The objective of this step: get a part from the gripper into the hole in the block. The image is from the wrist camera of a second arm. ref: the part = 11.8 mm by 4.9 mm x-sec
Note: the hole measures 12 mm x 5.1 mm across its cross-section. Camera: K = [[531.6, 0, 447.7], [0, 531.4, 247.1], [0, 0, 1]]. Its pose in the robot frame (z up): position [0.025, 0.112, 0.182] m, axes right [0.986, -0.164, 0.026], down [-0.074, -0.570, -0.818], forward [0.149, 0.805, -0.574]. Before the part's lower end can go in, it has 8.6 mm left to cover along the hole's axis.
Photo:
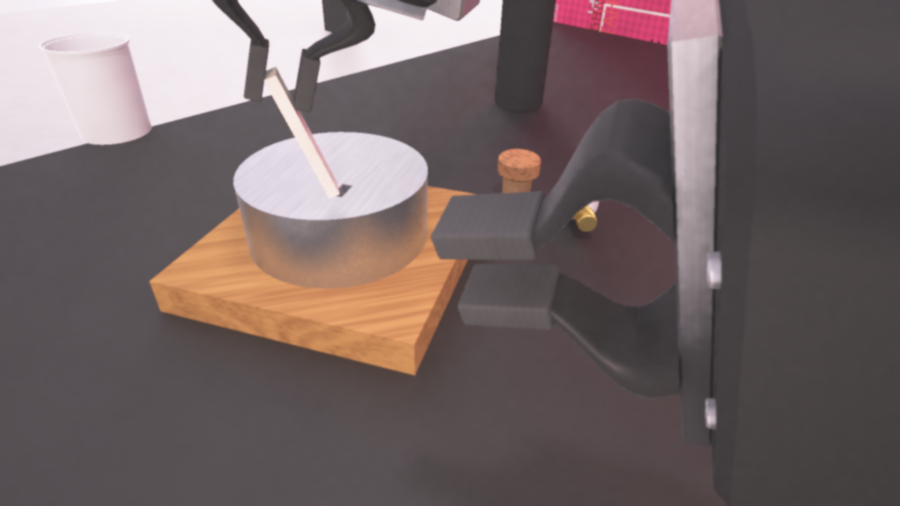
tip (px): (333, 190)
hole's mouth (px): (342, 190)
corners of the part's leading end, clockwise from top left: (327, 185), (337, 181), (339, 194), (329, 198)
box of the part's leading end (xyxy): [327, 181, 339, 198]
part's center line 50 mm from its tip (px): (277, 86)
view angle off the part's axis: 62.8 deg
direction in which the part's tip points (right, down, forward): [0.30, 0.73, 0.61]
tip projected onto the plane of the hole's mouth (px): (335, 206)

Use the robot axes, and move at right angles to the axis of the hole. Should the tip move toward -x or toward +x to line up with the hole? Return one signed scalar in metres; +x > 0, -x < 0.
0.0034

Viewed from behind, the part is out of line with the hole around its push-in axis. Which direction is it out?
Counterclockwise

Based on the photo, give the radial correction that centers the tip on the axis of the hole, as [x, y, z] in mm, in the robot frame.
[3.4, 15.1, 0.0]

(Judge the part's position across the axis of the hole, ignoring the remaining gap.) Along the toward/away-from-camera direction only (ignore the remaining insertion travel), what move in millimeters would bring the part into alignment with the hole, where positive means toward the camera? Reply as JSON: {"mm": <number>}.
{"mm": -14.9}

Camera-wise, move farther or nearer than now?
Farther

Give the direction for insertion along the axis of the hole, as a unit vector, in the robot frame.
[0.00, 0.00, -1.00]

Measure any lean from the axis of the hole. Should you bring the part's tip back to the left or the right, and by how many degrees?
The left, 19.4°

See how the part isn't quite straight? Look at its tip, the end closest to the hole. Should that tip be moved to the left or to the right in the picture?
Left

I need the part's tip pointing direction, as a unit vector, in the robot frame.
[0.33, 0.03, -0.94]
